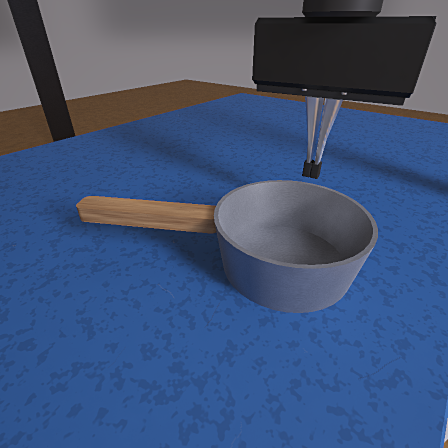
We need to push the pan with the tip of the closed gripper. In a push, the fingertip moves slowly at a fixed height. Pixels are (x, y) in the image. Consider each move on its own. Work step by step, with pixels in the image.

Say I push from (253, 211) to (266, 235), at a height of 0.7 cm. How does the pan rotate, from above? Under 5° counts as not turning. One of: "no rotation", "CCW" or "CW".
Center of mass: (276, 244)
Looking along the push, its line passes 0.2 cm left of the center of mass.
That leaves almost no lever to turn it.
Answer: no rotation

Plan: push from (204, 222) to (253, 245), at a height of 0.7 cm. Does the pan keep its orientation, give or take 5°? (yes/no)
Center of mass: (276, 244)
The line of the push goes through the center of mass.
That leaves almost no lever to turn it.
Answer: yes
